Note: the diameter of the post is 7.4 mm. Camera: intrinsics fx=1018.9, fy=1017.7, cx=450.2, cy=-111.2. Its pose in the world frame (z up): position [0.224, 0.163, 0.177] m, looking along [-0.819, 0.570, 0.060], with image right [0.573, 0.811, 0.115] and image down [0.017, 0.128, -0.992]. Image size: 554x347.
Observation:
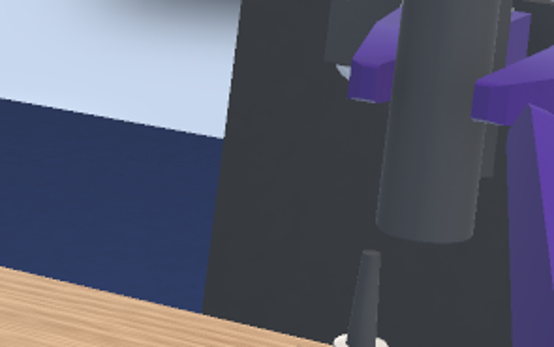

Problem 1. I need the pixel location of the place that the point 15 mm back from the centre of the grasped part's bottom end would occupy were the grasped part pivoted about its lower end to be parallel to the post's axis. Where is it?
(438,105)
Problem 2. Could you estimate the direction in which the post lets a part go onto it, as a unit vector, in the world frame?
[0.00, 0.00, -1.00]
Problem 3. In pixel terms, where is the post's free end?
(371,252)
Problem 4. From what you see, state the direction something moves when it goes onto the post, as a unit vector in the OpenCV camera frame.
[-0.12, 0.99, -0.06]
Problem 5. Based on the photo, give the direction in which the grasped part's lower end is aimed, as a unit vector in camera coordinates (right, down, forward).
[-0.12, 0.99, -0.06]
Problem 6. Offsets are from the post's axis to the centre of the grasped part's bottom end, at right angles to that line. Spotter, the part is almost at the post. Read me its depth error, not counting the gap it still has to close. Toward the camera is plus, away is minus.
+2.3 mm
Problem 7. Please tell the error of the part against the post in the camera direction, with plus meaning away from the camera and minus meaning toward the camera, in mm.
-2.3 mm
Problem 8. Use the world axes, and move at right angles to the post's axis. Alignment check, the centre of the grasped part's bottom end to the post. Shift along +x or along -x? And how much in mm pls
5.3 mm -x
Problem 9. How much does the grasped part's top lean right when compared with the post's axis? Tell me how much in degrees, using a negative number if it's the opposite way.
0
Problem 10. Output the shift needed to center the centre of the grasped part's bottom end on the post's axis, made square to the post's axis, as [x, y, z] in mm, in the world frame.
[-5.3, -3.7, 0.0]
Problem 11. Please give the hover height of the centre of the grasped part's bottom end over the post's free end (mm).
4.1
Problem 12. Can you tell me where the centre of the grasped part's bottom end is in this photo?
(423,229)
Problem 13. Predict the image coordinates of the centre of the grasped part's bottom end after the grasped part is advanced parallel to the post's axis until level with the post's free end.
(419,264)
